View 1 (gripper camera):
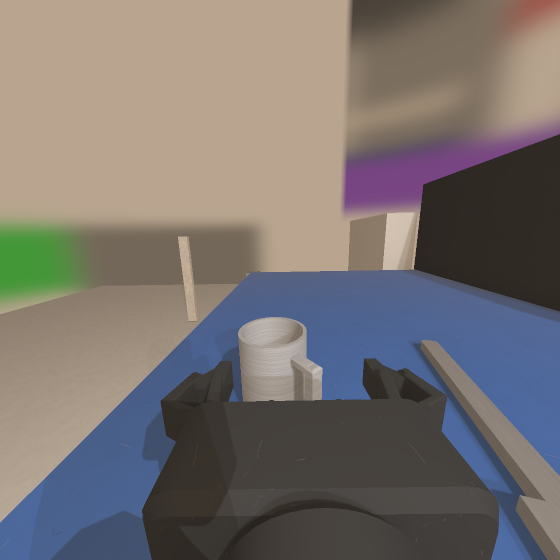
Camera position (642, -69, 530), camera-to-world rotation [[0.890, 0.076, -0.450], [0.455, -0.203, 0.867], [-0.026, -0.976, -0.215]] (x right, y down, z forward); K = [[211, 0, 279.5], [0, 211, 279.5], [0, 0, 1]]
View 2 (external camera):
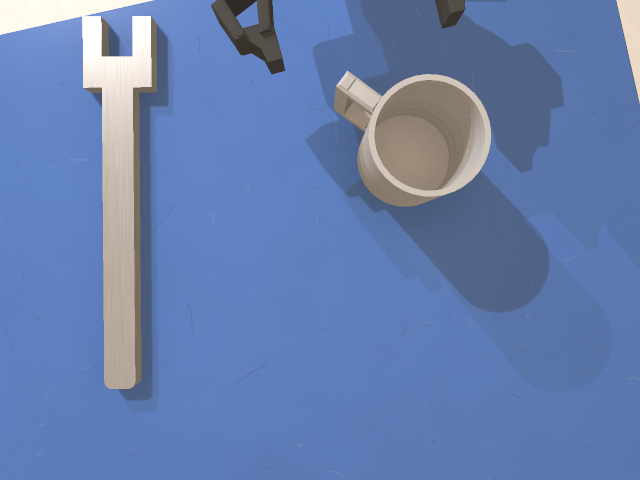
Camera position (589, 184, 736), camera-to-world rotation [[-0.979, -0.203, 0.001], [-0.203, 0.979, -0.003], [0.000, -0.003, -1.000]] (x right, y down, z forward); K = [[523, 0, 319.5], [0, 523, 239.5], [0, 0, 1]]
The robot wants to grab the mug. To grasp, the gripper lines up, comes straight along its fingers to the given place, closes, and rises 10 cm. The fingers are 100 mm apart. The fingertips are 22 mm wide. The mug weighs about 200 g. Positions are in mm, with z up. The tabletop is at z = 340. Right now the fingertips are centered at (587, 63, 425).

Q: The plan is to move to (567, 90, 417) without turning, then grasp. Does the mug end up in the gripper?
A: Yes.

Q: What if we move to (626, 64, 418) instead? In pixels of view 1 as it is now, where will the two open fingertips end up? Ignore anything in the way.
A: (278, 398) and (423, 395)

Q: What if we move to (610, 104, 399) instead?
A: (283, 380) and (393, 378)
